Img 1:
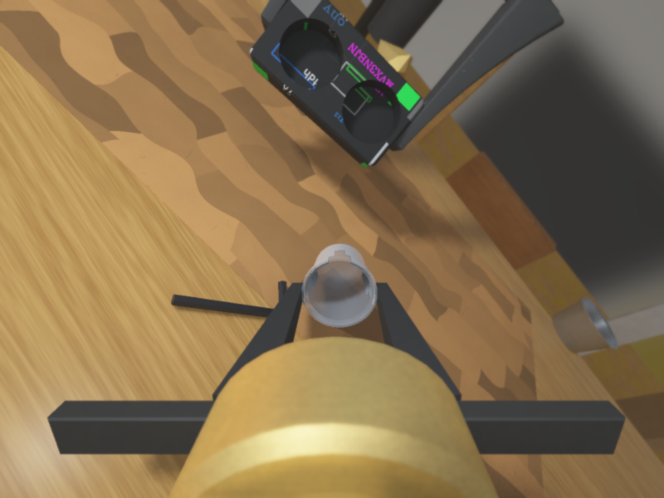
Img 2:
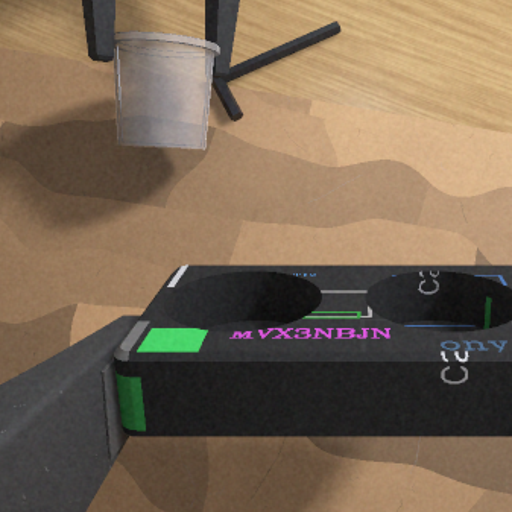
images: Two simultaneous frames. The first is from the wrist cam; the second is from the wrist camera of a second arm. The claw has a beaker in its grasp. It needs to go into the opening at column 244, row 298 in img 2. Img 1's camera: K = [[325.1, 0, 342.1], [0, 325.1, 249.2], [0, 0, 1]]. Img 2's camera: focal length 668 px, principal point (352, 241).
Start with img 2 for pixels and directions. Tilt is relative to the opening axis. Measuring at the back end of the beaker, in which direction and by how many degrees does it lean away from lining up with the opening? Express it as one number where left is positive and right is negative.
-5°
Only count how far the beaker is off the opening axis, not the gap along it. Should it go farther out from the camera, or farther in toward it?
Farther in toward the camera, 81.9 mm.
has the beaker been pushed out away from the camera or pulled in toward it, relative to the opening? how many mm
pushed out away from the camera, 81.9 mm
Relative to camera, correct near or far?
Near
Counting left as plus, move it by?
-17.3 mm
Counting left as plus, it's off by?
17.3 mm
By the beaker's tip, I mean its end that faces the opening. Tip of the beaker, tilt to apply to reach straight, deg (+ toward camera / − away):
-11°
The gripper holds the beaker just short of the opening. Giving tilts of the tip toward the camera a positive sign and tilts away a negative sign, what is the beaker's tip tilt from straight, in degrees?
+11°
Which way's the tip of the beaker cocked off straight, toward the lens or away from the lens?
Toward
